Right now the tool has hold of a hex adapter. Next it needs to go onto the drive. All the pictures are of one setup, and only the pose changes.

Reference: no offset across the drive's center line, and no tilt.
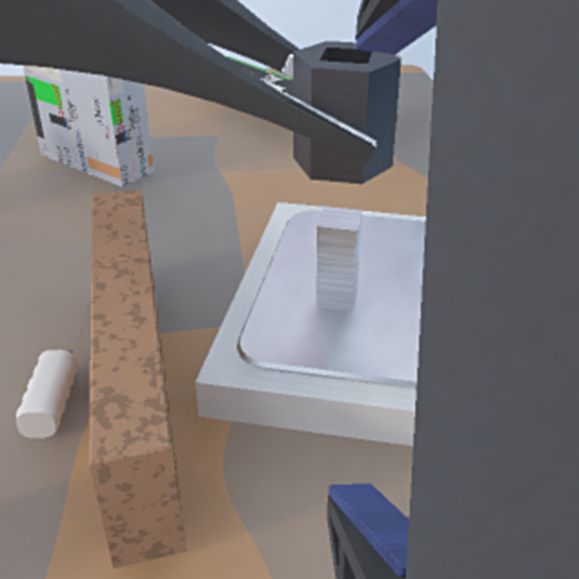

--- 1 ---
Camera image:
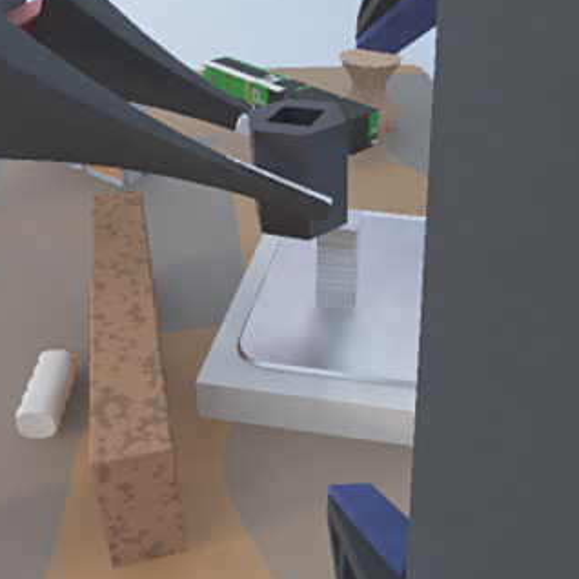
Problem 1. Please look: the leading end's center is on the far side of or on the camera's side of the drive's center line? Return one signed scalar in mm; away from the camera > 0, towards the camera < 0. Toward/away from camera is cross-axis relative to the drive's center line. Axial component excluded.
-4

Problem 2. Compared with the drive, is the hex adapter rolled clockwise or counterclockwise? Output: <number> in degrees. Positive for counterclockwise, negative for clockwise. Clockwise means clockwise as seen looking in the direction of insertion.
-10

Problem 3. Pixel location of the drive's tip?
[340, 218]

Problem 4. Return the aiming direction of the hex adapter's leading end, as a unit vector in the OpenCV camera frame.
[0.02, 0.86, 0.51]

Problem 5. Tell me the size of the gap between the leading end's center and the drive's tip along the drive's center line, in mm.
3 mm

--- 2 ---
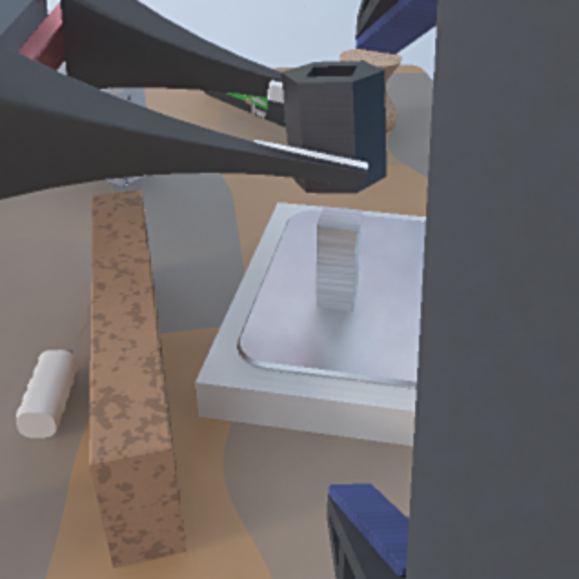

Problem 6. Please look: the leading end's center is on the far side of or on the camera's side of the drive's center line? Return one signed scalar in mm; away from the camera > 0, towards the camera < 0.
3

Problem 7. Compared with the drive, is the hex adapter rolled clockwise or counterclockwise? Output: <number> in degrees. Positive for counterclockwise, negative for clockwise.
0

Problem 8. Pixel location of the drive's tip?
[340, 218]

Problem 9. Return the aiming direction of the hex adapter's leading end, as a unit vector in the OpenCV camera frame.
[0.06, 0.90, 0.44]

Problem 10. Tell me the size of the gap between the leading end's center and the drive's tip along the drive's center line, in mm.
13 mm

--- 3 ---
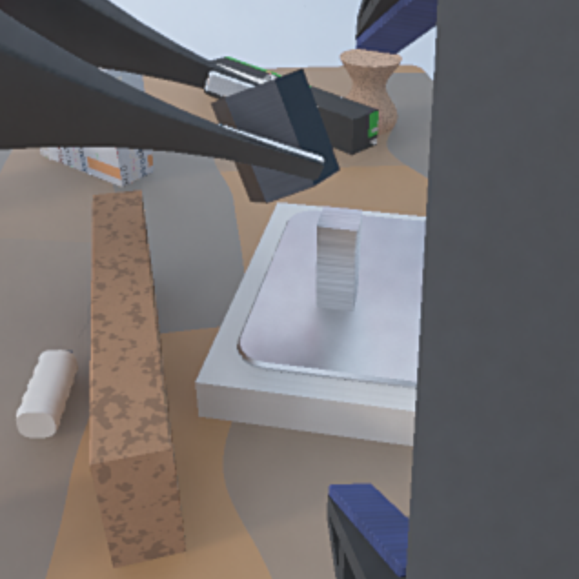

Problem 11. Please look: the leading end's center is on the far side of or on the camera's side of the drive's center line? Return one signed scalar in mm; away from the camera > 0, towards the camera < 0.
3

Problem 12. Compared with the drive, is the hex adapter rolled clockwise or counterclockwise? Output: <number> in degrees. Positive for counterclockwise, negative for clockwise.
9

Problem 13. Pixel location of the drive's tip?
[340, 218]

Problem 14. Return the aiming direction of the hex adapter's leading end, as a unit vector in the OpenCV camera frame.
[0.35, 0.91, 0.23]

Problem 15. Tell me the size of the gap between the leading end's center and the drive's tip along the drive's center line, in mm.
9 mm

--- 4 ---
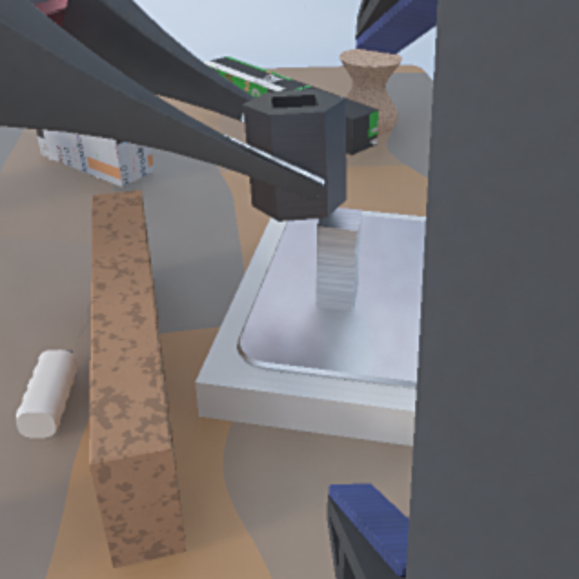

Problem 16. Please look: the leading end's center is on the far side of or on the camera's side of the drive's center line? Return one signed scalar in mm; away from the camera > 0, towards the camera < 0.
3

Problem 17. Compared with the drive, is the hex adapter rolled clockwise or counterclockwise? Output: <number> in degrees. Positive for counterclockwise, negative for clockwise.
15

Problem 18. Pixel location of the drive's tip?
[340, 218]

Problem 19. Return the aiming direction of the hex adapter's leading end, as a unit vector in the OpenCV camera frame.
[0.03, 0.90, 0.44]

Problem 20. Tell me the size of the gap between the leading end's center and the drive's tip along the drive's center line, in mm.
3 mm

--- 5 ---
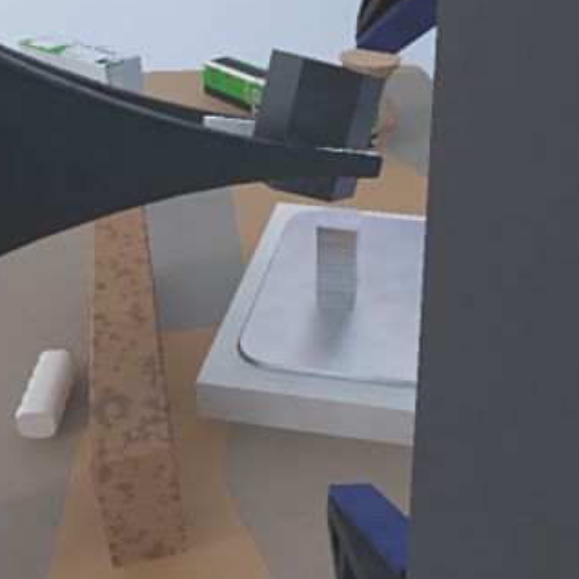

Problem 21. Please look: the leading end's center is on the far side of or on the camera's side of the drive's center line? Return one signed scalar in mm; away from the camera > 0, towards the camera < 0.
-23

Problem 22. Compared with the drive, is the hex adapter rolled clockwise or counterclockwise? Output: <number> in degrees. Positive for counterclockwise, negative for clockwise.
12

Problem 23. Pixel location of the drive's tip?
[340, 218]

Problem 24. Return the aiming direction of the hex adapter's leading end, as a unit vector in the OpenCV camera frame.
[-0.25, 0.94, 0.25]

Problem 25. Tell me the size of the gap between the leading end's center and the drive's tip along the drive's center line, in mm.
23 mm

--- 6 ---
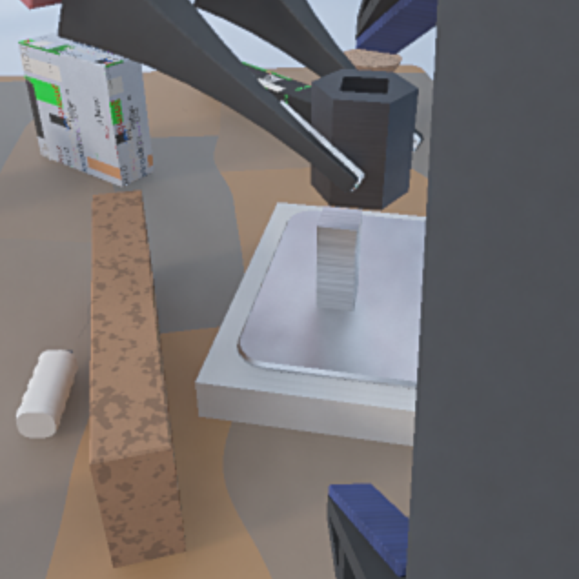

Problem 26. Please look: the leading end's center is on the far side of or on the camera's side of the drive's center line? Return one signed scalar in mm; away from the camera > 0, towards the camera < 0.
-1

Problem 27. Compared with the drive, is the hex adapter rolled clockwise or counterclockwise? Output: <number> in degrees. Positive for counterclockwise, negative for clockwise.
2

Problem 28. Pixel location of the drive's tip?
[340, 218]

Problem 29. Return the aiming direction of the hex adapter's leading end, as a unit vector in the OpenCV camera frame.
[-0.02, 0.85, 0.52]

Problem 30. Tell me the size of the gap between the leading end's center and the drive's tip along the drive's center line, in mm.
11 mm

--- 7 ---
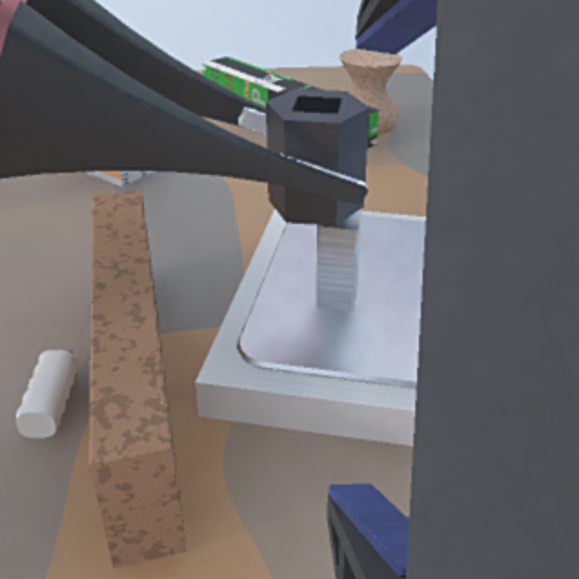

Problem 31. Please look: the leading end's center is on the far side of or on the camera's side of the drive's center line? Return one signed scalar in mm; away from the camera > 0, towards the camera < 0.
1

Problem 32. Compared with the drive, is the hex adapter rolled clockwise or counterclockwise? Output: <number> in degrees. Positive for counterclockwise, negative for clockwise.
3

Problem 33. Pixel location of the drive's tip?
[340, 218]

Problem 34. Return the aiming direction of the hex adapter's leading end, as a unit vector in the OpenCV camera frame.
[-0.02, 0.85, 0.52]

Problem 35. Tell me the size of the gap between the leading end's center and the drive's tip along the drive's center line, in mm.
4 mm
